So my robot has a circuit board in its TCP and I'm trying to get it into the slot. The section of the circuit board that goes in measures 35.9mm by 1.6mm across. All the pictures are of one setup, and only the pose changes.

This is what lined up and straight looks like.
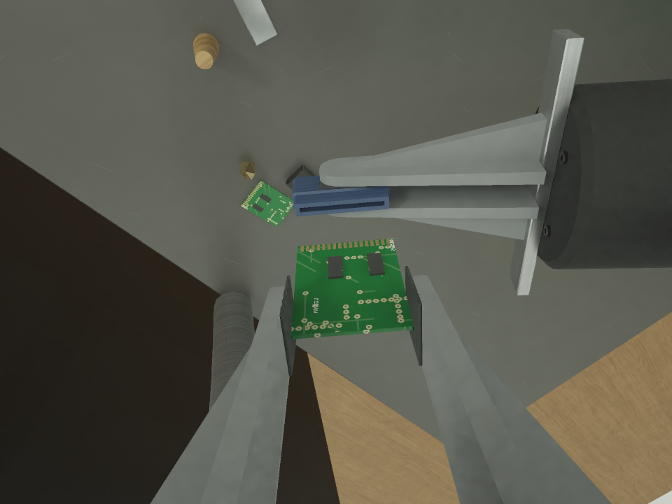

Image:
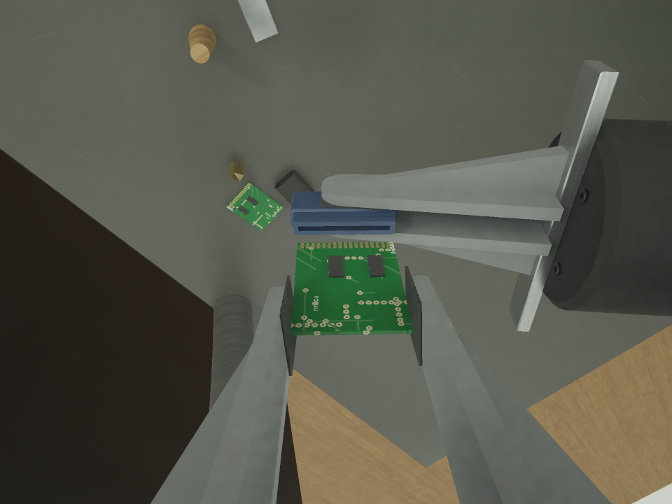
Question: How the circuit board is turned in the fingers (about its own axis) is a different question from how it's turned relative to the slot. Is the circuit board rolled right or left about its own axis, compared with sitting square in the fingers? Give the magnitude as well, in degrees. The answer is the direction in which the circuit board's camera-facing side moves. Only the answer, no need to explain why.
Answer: 5° right
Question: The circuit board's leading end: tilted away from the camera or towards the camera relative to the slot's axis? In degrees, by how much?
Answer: 0°
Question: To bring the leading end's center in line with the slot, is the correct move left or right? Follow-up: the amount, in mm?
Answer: 0.1 mm right
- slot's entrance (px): (344, 228)
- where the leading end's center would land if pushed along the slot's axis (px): (344, 228)
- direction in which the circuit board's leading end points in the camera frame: [-0.03, -0.58, 0.82]

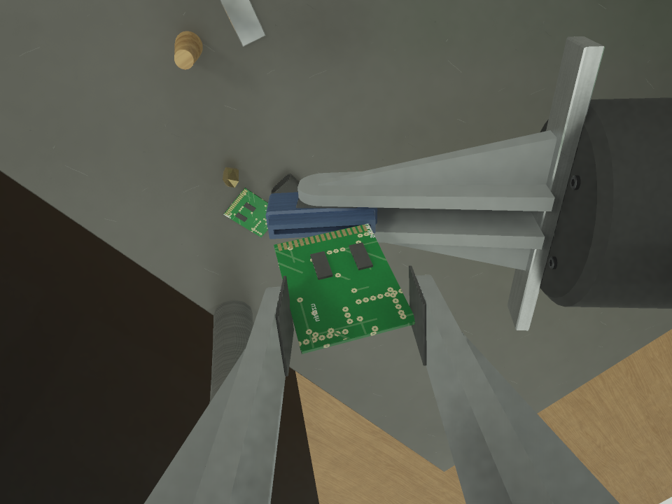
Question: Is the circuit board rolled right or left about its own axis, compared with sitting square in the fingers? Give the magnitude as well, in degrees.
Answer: 1° right
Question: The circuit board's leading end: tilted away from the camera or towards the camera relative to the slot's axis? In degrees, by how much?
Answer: 10° towards
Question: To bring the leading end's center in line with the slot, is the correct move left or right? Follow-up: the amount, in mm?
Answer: 0.1 mm right
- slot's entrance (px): (322, 229)
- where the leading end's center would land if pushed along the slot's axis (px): (321, 229)
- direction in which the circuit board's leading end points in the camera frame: [-0.27, -0.68, 0.69]

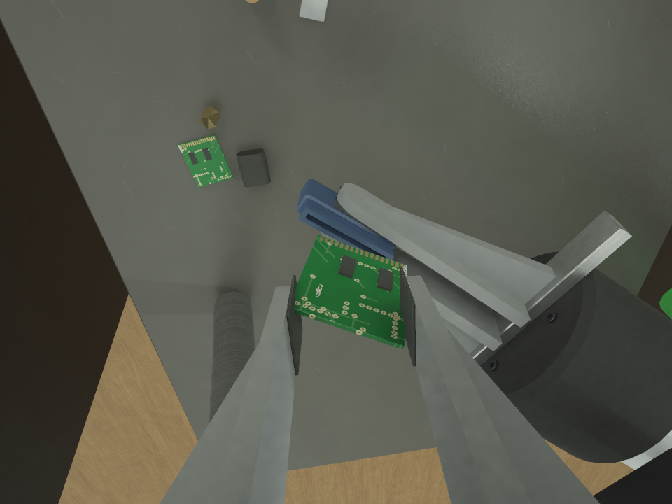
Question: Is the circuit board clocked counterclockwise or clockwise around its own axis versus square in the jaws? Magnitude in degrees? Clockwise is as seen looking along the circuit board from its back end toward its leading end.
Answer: 22° clockwise
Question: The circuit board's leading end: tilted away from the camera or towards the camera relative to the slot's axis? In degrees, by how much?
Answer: 4° away
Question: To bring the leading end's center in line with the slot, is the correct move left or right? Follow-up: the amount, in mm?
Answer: 5.5 mm left
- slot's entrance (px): (347, 238)
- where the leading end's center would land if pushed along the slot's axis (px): (361, 245)
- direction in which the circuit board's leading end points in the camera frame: [0.15, -0.48, 0.86]

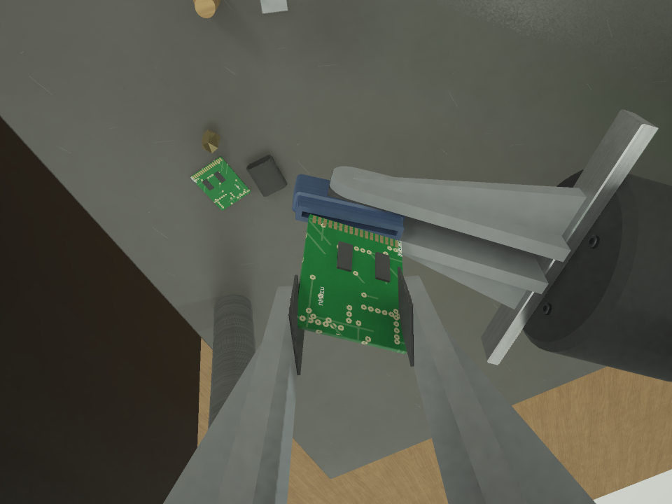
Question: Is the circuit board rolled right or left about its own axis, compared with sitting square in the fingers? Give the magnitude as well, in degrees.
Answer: 24° right
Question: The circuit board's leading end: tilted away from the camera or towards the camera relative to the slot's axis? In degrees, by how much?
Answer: 12° towards
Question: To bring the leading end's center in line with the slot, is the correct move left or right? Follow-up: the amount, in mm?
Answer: 1.8 mm left
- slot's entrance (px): (350, 223)
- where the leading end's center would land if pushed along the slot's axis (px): (355, 226)
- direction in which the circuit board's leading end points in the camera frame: [0.06, -0.74, 0.67]

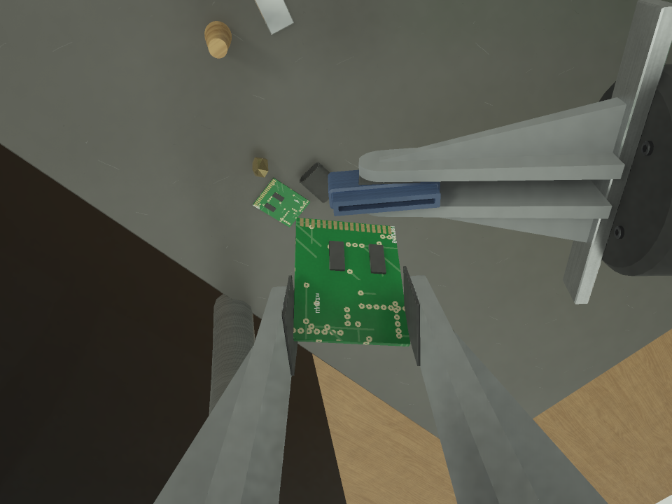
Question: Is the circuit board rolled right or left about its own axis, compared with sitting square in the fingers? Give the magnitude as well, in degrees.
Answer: 14° right
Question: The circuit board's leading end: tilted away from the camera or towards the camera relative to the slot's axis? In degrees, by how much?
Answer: 19° towards
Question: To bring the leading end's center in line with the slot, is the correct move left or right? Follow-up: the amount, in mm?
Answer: 15.9 mm right
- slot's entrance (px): (386, 204)
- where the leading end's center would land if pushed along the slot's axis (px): (344, 209)
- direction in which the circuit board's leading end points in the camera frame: [-0.03, -0.81, 0.59]

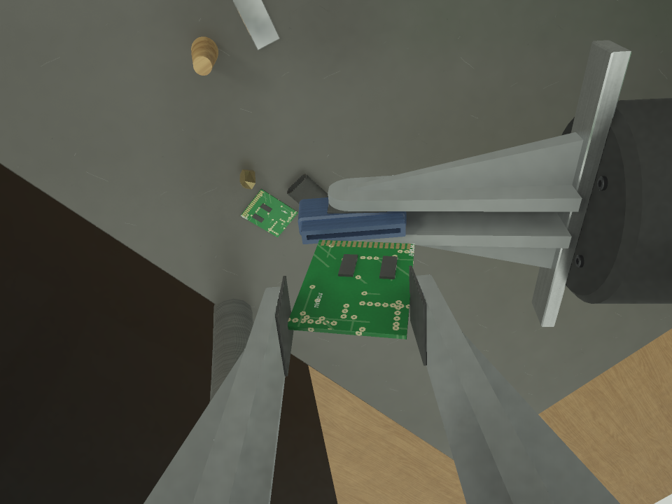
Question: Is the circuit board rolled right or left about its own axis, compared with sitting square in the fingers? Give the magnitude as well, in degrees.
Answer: 0°
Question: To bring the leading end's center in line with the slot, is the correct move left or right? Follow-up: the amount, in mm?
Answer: 4.3 mm left
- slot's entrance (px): (353, 234)
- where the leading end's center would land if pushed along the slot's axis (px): (364, 233)
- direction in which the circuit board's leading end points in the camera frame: [0.19, -0.58, 0.79]
